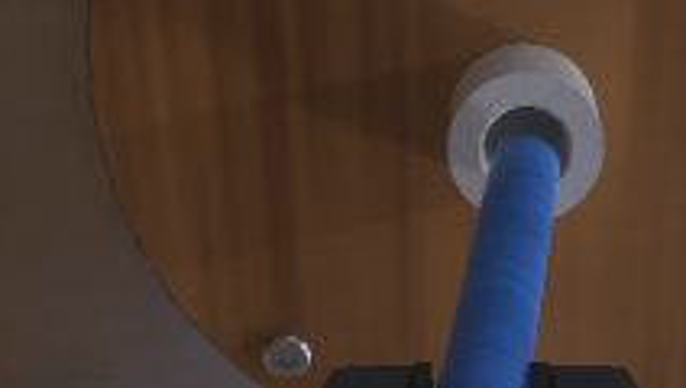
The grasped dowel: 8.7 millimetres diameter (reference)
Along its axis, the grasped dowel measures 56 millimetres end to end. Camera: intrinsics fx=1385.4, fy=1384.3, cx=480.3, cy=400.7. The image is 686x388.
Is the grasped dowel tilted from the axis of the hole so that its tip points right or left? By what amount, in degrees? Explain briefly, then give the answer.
Tip at x=525, y=167
30 mm back along its center line: x=501, y=289
If it were straight, that would be at x=533, y=261
The difference has a component of 33.6 px left
At about 9.44 px/mm, that's 33.6 / 9.44 = 3.6 mm
Its rear end leans asin(3.6 / 30) = 7° that way, so its tip points right
Answer: 7 deg right
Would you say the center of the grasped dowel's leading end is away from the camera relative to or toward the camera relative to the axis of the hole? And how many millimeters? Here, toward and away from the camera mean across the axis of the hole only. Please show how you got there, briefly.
Tip at x=525, y=167, hole at x=525, y=149
Gap along the axis ≈ 3.9 mm
Pushed straight in, it lands at x=524, y=157
Its miss has a component of 7.8 px away from the camera
Scale that way ≈ 7.6 px/mm
Offset = 7.8 / 7.6 = 1.0 mm
Answer: 1.0 mm away
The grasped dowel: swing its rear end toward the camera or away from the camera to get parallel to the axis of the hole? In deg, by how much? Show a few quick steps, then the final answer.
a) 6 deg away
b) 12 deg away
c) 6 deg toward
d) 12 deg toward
Tip at x=525, y=167
30 mm back along its center line: x=501, y=289
If it were straight, that would be at x=533, y=261
The difference has a component of 26.1 px away from the camera
At about 8.7 px/mm, that's 26.1 / 8.7 = 3.0 mm
Its rear end leans asin(3.0 / 30) = 6° that way, so its tip points toward the camera
Answer: c
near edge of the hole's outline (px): x=522, y=108
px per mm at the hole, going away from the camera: 7.6
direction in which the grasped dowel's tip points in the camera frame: [0.11, -0.57, 0.82]
